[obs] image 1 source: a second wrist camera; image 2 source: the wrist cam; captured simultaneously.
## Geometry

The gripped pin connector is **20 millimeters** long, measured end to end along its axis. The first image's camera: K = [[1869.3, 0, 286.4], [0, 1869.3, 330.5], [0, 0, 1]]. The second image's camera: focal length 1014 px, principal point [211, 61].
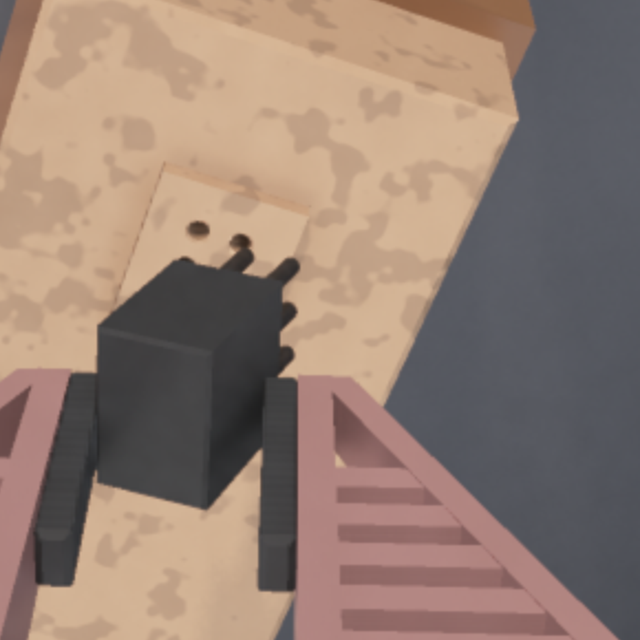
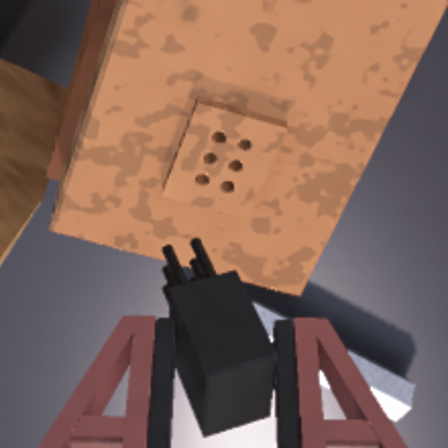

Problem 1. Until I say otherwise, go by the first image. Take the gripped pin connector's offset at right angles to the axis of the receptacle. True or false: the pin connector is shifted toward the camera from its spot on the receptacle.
True
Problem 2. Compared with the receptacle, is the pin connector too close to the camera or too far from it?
Too close
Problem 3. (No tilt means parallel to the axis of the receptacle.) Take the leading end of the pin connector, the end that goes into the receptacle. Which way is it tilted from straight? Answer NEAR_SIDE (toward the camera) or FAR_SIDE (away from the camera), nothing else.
FAR_SIDE
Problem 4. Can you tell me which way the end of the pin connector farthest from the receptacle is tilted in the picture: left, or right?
Left
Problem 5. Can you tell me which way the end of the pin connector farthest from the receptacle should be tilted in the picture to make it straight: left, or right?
Right
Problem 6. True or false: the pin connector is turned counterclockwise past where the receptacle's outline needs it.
True
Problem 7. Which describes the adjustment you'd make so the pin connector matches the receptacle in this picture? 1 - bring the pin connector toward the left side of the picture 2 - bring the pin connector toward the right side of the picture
1
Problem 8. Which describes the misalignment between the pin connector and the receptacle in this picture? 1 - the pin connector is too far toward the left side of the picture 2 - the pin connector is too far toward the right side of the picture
2
